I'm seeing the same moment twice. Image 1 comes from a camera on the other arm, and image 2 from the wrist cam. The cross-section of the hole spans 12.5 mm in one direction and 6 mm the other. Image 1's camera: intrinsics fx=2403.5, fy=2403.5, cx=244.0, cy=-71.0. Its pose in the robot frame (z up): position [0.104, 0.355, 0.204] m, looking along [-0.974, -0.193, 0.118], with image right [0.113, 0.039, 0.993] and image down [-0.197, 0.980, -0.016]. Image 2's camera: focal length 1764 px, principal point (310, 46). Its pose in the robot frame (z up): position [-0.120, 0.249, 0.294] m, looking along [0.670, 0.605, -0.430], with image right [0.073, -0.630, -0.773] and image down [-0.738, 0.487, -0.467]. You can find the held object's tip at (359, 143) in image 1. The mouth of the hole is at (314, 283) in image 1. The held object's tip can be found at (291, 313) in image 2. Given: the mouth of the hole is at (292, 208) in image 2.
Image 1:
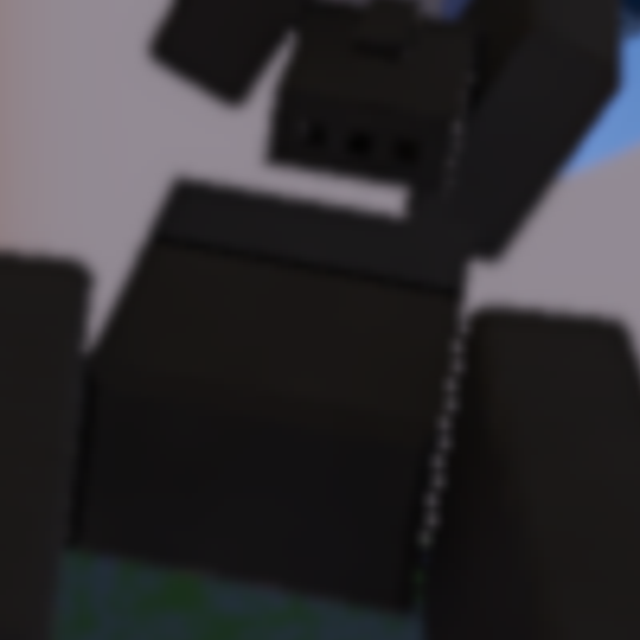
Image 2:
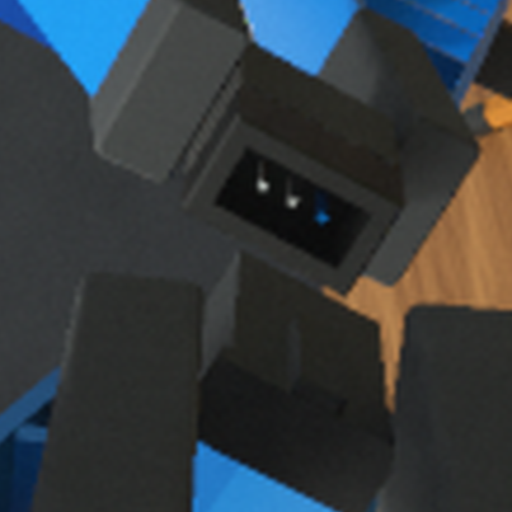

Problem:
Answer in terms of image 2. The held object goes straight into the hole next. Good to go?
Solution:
Yes. It's lined up and straight, so slide it straight in.
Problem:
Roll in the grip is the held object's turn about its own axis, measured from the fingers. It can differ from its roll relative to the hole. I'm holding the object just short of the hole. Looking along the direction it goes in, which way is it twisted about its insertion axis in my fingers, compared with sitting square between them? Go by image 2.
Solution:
Clockwise
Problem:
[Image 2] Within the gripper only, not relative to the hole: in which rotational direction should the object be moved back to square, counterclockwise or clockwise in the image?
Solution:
Counterclockwise
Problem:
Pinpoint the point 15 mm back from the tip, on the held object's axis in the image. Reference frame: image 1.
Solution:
(383, 66)
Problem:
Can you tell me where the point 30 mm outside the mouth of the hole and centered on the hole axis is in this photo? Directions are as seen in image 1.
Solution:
(371, 99)
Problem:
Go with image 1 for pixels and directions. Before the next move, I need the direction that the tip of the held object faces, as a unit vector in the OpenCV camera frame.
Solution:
[-0.16, 0.27, -0.95]
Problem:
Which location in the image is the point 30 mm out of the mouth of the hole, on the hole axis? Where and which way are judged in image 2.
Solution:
(292, 369)
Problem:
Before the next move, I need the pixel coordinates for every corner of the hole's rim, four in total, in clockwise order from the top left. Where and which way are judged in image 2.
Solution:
(246, 146), (373, 214), (337, 270), (212, 203)
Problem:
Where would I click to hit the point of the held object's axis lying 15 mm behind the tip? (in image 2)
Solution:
(291, 411)
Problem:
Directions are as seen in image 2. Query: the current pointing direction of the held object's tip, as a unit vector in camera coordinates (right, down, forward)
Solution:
[-0.01, -0.29, 0.96]
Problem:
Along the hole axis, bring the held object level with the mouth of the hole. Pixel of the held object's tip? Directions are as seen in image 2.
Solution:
(292, 206)
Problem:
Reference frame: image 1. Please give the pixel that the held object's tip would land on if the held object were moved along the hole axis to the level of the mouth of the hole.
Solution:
(317, 281)
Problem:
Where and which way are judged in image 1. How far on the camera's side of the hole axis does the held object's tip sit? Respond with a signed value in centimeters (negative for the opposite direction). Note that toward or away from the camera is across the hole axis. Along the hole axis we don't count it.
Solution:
0.02
